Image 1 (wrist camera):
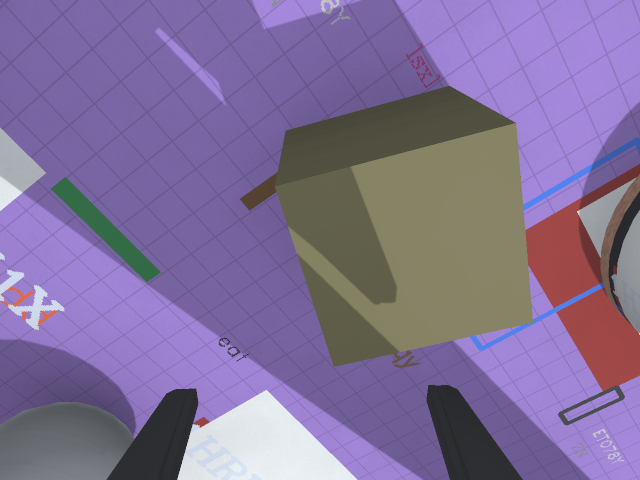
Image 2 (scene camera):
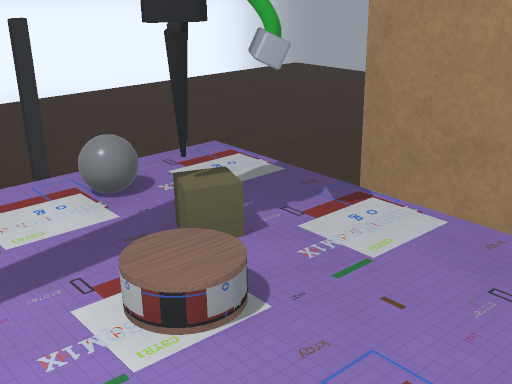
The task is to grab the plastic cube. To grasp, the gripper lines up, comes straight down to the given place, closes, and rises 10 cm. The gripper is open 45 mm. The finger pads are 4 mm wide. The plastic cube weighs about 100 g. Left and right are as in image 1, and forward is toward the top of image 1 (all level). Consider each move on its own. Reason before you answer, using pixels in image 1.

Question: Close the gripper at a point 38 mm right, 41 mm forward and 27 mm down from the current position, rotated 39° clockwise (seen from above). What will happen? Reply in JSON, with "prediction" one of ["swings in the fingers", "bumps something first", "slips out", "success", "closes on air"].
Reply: Open fingertips: [412, 80] and [558, 211]
Their height above the table: 42 mm
Way in: clear.
The fingers overlap it by 6 mm from their tips.
They meet a corner or a slope.
That's too steep for friction to hold.
Answer: {"prediction": "slips out"}

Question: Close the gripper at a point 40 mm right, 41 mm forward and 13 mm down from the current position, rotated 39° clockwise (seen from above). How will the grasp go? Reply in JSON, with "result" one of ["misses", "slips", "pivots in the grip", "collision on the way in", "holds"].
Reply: Open fingertips: [443, 91] and [602, 237]
Their height above the table: 56 mm
Way in: clear.
Between the pads: nothing. They close 7 mm short of it.
Answer: {"result": "misses"}
